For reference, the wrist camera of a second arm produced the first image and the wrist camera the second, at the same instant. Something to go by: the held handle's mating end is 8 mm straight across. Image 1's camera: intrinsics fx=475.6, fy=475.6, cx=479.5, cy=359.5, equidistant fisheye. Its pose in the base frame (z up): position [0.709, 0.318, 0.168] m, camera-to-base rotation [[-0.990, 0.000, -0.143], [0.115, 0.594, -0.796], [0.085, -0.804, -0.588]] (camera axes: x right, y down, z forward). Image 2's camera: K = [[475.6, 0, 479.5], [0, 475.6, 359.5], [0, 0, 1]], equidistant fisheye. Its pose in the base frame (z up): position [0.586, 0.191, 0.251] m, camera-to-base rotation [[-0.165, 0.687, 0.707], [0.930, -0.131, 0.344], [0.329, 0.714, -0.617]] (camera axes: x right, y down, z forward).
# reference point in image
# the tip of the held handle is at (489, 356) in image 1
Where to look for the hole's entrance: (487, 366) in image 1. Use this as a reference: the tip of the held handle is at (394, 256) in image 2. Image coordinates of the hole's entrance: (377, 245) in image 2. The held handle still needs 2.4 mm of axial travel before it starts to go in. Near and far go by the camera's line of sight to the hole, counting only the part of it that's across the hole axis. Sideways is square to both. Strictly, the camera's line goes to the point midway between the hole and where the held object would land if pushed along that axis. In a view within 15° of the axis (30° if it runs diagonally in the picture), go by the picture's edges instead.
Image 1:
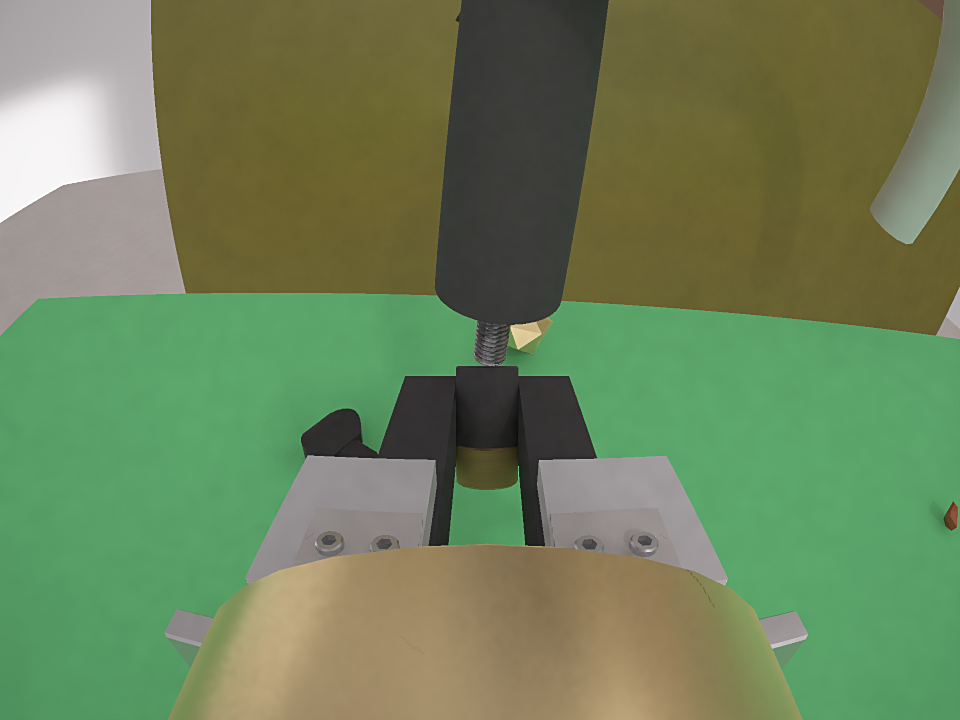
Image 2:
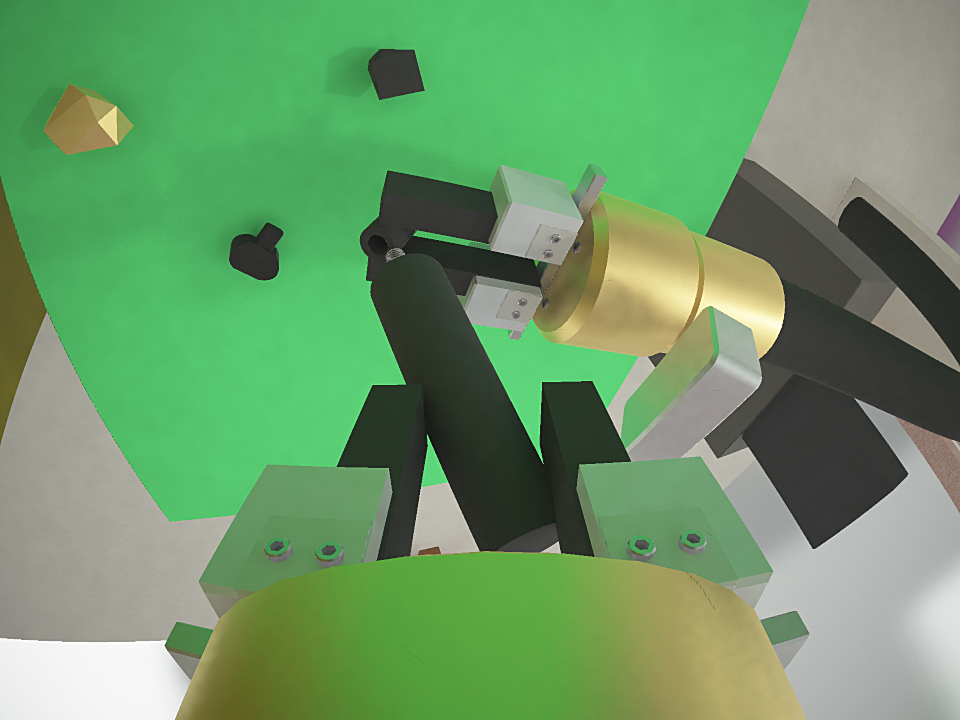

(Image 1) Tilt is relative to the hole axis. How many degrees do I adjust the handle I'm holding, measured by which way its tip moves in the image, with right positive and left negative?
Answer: 5.9°

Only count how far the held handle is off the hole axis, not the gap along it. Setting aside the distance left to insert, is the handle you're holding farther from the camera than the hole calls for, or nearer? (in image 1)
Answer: Nearer

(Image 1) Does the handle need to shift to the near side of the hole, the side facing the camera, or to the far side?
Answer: far

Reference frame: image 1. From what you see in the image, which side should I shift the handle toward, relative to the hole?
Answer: The left

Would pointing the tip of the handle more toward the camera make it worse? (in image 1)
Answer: No
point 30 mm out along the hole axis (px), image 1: (487, 252)
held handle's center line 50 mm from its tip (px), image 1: (516, 148)
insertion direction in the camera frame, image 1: [0.00, 1.00, 0.00]
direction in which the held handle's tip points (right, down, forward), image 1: [-0.09, 0.77, 0.63]
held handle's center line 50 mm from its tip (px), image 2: (435, 345)
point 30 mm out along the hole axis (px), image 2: (338, 287)
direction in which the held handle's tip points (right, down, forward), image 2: [-0.38, -0.71, 0.60]
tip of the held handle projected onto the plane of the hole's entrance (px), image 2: (397, 253)
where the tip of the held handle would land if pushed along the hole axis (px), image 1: (489, 366)

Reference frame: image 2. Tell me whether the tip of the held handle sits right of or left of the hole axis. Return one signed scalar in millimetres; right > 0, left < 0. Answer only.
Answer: 8
